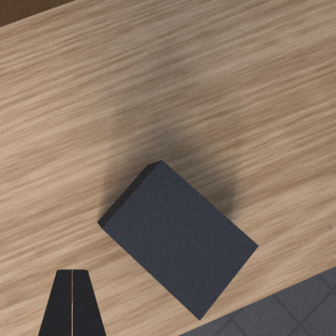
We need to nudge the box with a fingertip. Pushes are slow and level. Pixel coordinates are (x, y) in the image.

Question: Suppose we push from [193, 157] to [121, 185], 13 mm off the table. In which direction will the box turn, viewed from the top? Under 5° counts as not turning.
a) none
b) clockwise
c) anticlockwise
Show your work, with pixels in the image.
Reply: In the image, it goes mostly left.
The center of mass is at [170, 232].
The push's line passes above the center of mass.
Pushing left, above the center of mass, turns it counterclockwise.
Answer: c
